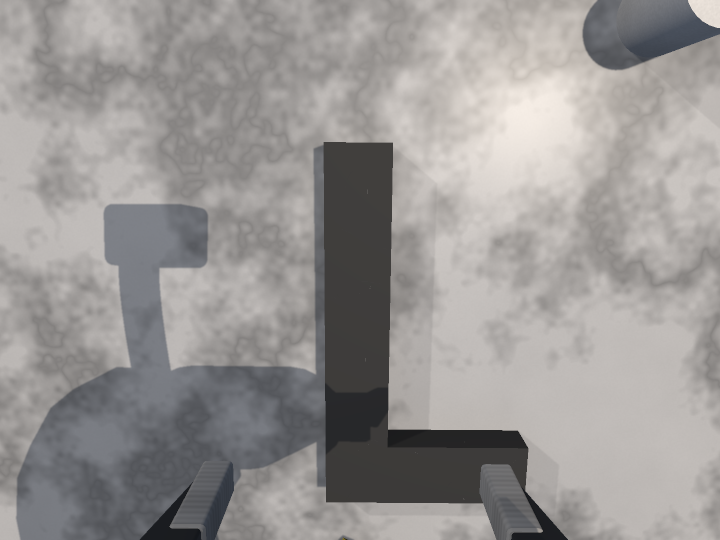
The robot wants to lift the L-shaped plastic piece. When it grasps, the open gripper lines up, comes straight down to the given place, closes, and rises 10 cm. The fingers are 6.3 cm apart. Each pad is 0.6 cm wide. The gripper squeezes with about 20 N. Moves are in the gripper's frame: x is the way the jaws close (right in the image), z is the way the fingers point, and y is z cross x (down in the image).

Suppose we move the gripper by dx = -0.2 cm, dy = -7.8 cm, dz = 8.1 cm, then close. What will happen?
It's held firmly, and lifts cleanly.

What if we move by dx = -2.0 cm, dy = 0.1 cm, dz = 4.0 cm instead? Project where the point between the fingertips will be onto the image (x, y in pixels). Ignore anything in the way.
[296, 409]

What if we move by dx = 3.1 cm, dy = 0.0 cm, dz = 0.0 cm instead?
[478, 479]

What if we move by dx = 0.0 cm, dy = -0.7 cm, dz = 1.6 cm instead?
[357, 422]

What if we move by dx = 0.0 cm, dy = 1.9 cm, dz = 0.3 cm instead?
[356, 536]

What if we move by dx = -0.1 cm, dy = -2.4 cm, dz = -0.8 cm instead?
[352, 406]
